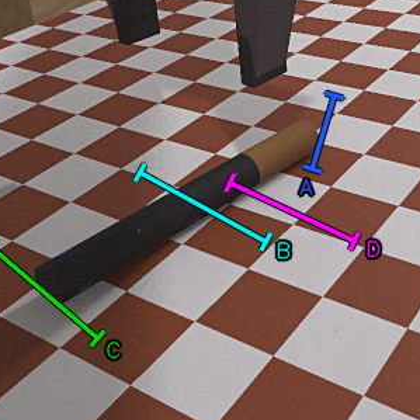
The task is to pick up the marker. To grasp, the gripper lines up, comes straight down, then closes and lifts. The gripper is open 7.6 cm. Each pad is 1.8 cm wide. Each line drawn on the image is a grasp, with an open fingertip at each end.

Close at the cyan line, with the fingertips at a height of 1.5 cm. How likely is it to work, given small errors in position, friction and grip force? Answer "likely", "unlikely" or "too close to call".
unlikely
